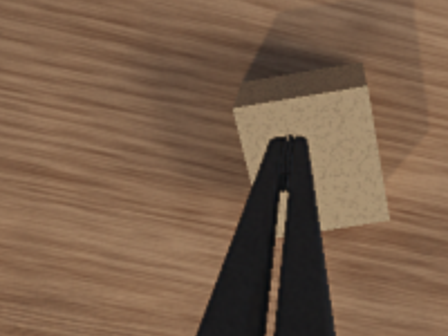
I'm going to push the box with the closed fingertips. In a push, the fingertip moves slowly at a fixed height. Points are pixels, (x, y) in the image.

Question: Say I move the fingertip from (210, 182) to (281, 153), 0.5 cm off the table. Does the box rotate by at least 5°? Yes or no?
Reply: No
